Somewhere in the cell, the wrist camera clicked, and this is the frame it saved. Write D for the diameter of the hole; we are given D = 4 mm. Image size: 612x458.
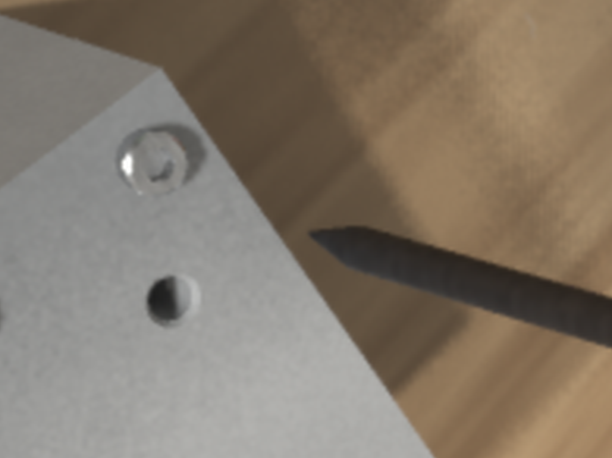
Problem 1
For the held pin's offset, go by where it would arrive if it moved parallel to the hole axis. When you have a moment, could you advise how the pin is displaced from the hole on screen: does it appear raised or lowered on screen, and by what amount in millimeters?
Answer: Raised, 9.8 mm
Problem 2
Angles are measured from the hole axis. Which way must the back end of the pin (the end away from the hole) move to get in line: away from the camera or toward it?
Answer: Toward it
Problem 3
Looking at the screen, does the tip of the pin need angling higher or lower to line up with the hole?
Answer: Higher
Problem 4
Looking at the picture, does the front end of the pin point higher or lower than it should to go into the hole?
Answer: lower
